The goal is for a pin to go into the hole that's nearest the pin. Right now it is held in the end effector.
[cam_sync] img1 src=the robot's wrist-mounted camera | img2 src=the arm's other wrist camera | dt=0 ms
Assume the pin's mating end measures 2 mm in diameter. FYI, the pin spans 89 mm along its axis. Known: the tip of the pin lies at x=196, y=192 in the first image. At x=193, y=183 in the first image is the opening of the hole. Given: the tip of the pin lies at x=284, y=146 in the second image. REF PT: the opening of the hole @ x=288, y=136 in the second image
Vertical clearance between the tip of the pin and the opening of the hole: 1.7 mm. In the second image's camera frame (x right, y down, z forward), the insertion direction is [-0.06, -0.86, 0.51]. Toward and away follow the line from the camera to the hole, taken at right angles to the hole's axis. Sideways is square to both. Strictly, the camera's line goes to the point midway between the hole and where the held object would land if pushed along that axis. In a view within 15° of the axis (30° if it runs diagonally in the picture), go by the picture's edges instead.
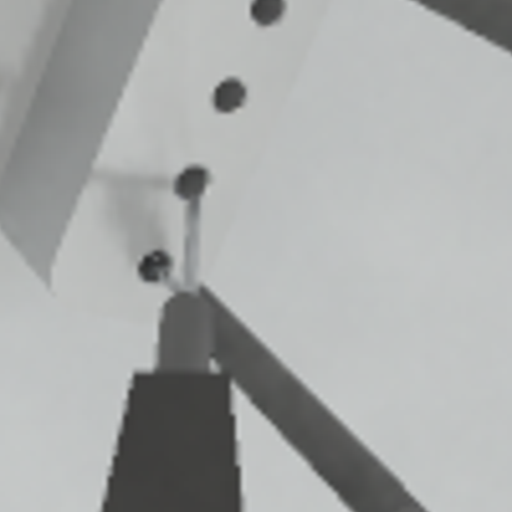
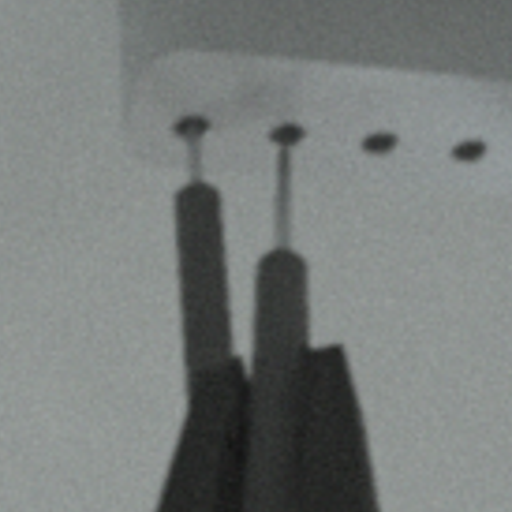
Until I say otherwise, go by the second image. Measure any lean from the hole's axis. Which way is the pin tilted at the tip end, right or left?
Right
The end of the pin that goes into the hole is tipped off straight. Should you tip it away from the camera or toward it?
toward
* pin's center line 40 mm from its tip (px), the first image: x=184, y=342
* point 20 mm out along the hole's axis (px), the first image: x=260, y=244
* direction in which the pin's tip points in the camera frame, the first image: [0.09, -0.52, 0.85]
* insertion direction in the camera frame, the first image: [-0.39, -0.48, 0.79]
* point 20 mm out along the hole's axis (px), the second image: x=302, y=259
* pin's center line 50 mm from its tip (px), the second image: x=280, y=347
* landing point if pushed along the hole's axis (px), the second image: x=283, y=136
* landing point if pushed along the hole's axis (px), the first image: x=190, y=188
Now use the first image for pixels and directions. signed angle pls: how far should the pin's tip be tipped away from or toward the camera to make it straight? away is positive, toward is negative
-20°
